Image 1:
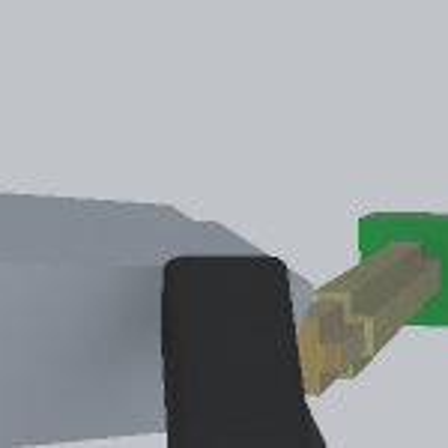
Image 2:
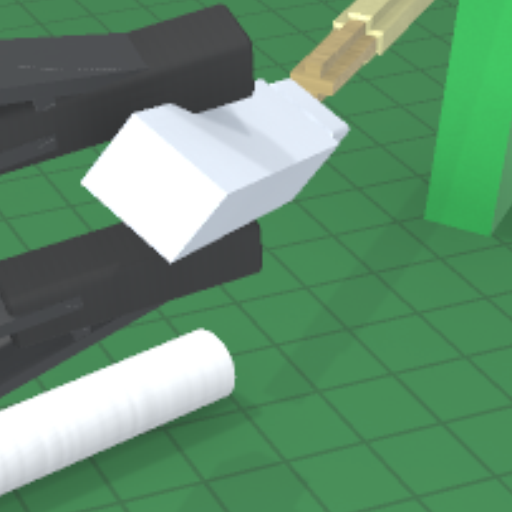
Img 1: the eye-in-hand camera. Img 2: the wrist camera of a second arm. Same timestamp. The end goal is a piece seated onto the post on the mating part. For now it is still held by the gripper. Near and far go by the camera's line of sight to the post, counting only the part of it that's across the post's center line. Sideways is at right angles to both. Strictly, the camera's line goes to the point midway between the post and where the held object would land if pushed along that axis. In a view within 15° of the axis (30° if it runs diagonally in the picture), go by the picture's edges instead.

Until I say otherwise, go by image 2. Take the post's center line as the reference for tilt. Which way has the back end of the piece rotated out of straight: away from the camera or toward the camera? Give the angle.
Toward the camera, 18°
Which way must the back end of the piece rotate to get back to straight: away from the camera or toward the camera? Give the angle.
Away from the camera, 18°
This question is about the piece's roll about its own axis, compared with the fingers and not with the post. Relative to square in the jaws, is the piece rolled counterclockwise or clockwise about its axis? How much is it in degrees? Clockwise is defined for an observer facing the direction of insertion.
30 degrees clockwise
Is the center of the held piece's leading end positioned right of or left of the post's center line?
right
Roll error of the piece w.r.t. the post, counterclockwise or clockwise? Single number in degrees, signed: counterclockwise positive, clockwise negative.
-27
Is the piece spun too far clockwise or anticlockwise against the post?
clockwise
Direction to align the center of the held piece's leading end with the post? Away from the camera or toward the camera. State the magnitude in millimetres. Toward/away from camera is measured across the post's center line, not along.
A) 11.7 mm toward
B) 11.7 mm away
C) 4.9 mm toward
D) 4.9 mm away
D
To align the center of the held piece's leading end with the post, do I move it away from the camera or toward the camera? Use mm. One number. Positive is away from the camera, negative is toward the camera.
+4.9
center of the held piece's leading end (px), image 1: (238, 313)
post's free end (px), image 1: (305, 356)
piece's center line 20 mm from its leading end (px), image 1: (100, 315)
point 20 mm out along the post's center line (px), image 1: (269, 386)
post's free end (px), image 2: (311, 84)
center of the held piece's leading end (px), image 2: (294, 132)
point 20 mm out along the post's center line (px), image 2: (254, 140)
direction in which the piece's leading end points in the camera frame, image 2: [0.49, -0.15, 0.86]
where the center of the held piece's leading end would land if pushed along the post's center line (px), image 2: (348, 76)
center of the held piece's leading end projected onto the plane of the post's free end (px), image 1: (277, 292)
